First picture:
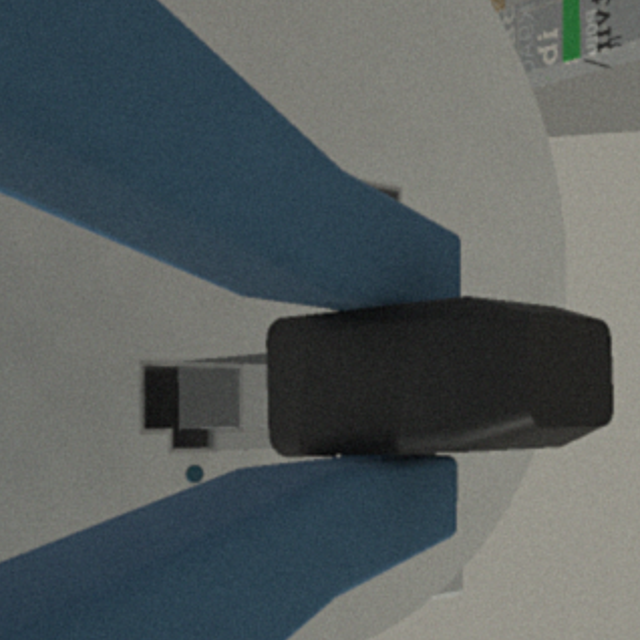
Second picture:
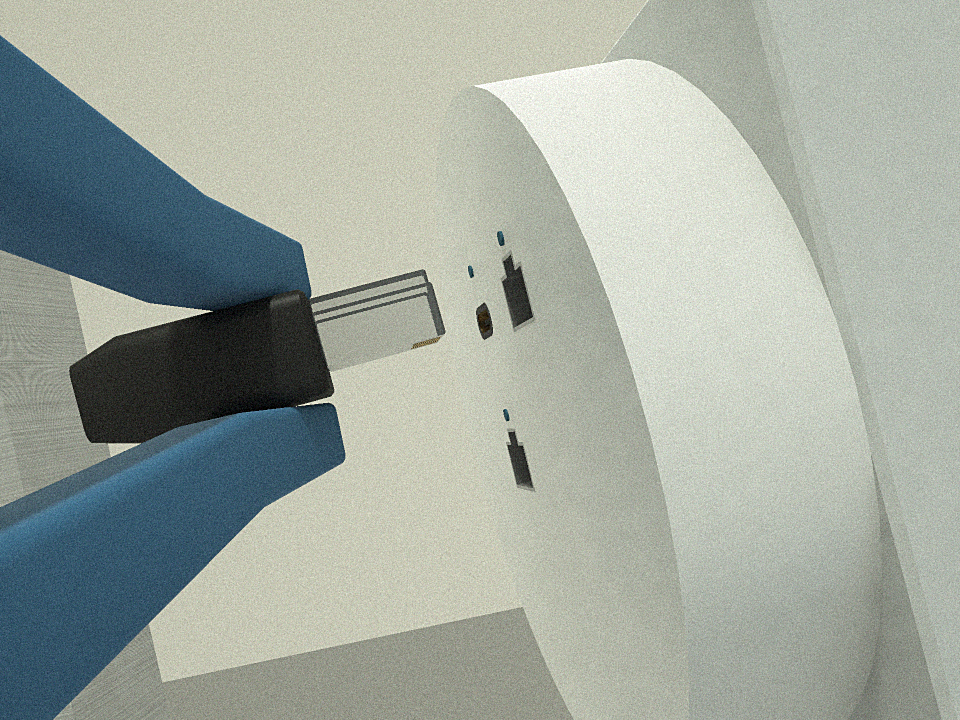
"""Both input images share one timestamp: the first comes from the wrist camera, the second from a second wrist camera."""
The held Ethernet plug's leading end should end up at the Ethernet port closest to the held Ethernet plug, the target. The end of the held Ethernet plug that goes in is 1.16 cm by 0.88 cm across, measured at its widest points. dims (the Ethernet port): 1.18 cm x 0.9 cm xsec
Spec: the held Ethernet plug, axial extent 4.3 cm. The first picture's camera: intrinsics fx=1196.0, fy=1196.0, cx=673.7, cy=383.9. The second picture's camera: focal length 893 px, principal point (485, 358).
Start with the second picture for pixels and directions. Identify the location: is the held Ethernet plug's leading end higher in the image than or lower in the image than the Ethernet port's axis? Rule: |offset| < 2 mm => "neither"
neither

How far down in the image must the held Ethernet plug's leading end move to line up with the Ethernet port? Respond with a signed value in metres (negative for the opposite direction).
0.0004

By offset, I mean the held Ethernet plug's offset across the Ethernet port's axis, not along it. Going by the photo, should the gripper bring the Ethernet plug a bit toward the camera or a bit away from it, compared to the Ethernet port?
A bit away from the camera, 4.4 mm.

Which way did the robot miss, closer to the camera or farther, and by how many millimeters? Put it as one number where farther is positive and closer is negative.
-4.4 mm

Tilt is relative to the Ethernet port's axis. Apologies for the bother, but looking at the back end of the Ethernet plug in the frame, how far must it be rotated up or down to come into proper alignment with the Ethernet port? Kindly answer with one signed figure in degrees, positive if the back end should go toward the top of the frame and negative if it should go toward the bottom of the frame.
+2°

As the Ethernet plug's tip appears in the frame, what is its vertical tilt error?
Tip tilted up

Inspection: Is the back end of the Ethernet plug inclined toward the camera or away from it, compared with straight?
The back end is inclined 3° away from the camera.

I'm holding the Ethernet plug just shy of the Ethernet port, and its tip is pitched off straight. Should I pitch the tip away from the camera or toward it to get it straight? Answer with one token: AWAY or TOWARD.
AWAY
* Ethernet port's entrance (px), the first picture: (193, 397)
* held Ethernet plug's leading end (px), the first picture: (226, 395)
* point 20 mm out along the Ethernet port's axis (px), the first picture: (314, 395)
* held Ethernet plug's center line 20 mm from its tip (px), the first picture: (371, 385)
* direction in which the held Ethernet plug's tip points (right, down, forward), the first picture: [-0.86, 0.05, 0.50]
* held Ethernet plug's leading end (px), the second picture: (435, 313)
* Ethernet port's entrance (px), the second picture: (517, 298)
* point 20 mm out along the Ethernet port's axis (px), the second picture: (371, 331)
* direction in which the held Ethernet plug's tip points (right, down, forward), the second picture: [0.95, -0.27, 0.14]
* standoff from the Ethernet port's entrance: 0.0120 m
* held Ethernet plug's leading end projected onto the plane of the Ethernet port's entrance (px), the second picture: (524, 293)
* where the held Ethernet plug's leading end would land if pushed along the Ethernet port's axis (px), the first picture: (156, 397)

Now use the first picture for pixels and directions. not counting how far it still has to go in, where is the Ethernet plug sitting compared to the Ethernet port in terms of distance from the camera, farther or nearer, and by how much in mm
nearer, 4.5 mm

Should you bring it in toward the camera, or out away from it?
Out away from it
